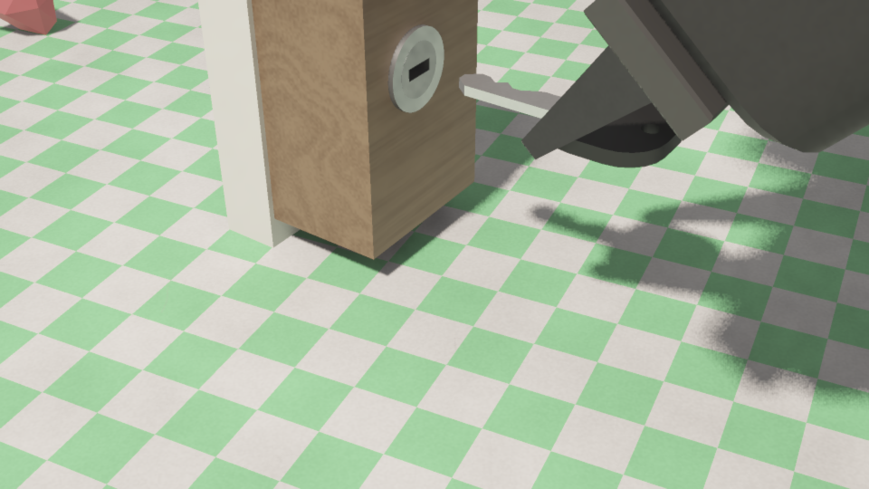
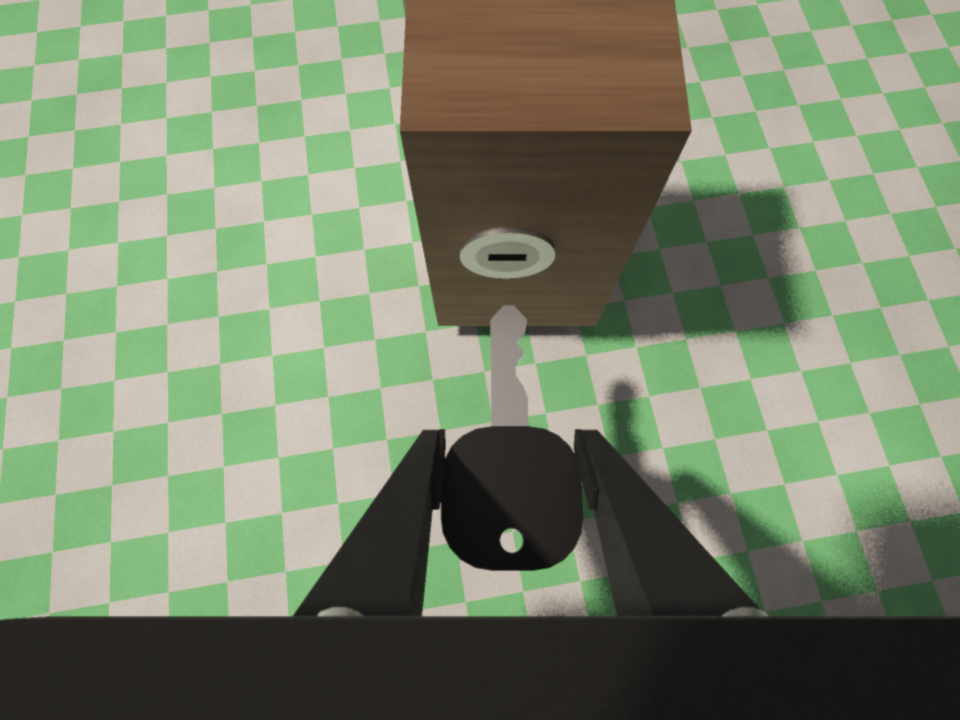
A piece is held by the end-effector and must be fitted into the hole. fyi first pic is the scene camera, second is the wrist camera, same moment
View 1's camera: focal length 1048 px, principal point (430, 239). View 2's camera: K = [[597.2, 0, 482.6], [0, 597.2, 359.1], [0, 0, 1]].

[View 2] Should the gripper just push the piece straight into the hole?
Yes. It's lined up and straight, so guide it straight in.
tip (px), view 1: (461, 80)
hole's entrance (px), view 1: (419, 69)
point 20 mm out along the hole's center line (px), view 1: (496, 92)
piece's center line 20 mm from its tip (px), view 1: (542, 104)
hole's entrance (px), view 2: (507, 257)
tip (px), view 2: (508, 307)
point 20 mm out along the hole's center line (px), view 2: (508, 349)
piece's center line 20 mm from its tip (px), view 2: (509, 406)
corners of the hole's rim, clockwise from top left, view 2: (488, 253), (527, 253), (526, 260), (488, 260)
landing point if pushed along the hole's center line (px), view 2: (507, 256)
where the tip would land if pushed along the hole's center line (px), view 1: (419, 68)
